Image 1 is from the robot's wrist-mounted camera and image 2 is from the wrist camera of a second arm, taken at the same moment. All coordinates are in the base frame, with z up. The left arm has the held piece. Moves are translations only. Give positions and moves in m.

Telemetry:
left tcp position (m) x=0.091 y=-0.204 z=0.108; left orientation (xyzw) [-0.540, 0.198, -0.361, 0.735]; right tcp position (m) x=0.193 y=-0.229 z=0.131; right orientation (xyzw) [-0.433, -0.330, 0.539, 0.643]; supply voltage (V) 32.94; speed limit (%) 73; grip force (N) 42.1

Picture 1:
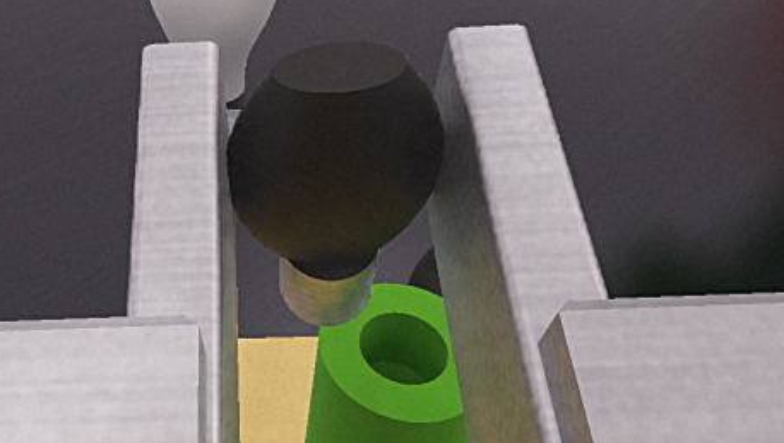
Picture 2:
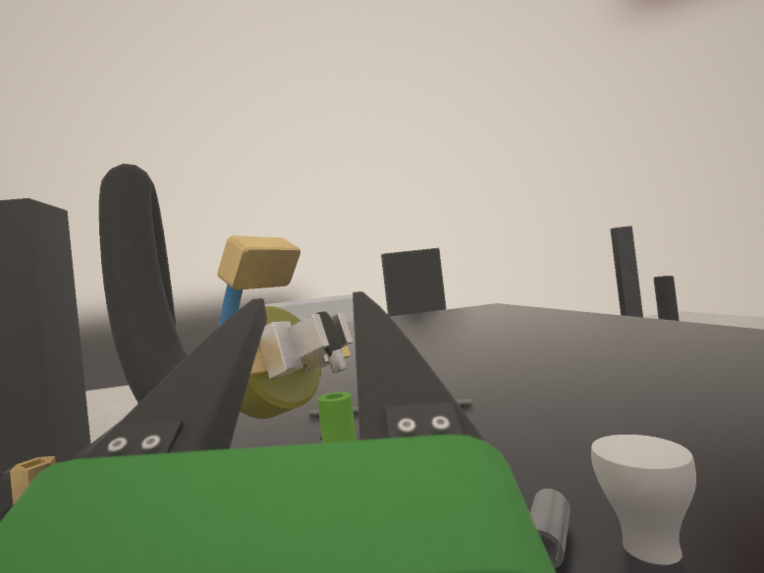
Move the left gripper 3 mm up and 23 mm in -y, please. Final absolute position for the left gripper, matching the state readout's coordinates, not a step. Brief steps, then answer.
Now at x=0.091 y=-0.204 z=0.108
Move by x=0.000 y=-0.023 z=0.003
x: 0.091 + 0.000 = 0.091
y: -0.204 - 0.023 = -0.227
z: 0.108 + 0.003 = 0.111
So: x=0.091 y=-0.227 z=0.111
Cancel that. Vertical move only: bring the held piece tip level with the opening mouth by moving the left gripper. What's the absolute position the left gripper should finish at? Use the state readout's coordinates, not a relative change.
x=0.091 y=-0.204 z=0.094
